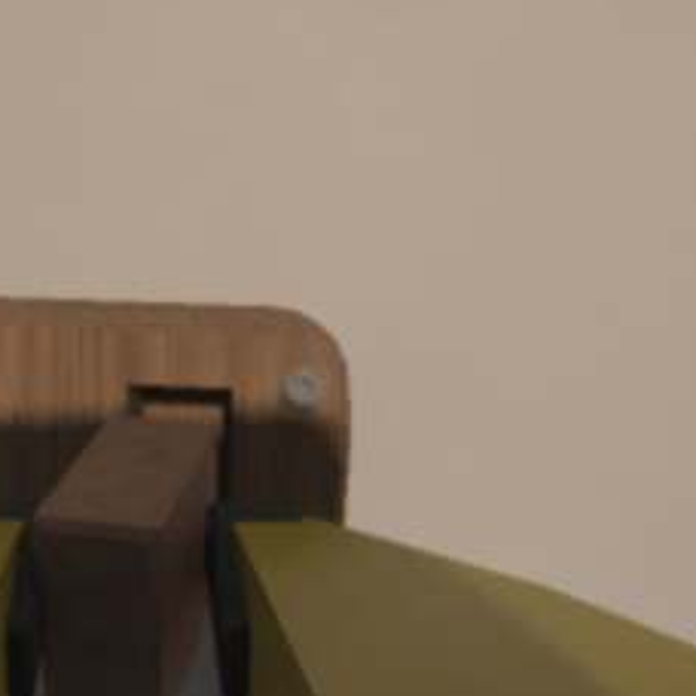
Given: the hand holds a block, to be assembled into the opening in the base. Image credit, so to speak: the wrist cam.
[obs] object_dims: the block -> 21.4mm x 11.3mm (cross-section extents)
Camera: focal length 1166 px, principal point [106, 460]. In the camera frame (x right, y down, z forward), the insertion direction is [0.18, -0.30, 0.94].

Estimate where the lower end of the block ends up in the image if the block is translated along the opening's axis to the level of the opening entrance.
[177, 479]
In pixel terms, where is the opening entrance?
[177, 479]
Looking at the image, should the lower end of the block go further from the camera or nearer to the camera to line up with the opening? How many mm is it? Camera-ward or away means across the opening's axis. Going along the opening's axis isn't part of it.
0.0 mm
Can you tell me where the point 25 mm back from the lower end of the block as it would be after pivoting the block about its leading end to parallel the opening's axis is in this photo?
[127, 604]
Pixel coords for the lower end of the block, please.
[165, 509]
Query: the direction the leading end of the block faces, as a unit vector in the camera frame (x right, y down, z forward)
[0.27, -0.39, 0.88]
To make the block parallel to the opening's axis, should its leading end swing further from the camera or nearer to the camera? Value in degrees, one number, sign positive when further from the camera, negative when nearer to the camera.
7
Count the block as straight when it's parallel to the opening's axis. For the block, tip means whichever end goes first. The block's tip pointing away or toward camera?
toward
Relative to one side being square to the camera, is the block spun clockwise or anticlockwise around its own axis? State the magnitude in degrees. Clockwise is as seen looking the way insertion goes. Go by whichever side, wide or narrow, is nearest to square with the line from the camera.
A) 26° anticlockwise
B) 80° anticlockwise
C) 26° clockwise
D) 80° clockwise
A
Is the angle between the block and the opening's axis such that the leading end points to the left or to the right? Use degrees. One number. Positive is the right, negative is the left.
3
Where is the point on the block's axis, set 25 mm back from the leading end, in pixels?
[101, 627]
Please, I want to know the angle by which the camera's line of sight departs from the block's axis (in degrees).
29°
